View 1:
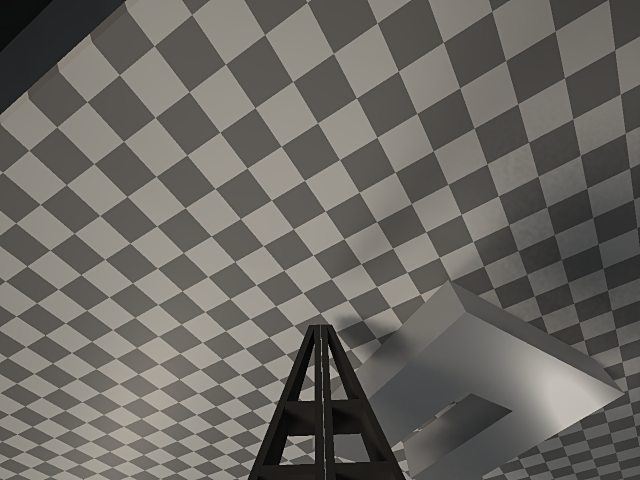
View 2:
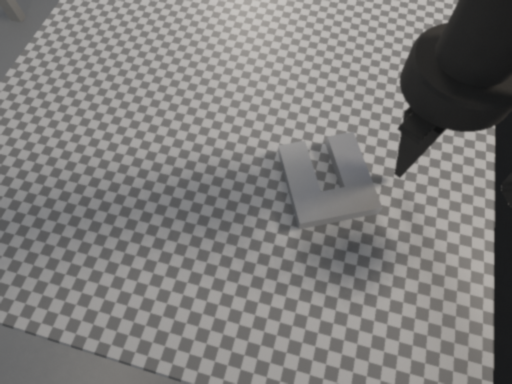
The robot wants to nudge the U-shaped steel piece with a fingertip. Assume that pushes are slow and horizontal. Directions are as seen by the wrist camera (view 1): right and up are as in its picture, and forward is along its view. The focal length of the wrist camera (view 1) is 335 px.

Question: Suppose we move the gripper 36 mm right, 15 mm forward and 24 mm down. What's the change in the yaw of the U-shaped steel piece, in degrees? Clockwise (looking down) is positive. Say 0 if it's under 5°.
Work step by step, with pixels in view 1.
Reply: The push goes from [320, 332] to [415, 383].
In view 1, it goes mostly right.
The center of mass is at [458, 400]. Projected to the push's height, it's at [462, 408].
The push's line passes through the center of mass.
Pushing right, through the center of mass, slides it with almost no turn.
Answer: 0

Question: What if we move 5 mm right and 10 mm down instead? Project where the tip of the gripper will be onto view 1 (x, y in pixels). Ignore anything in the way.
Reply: [337, 360]
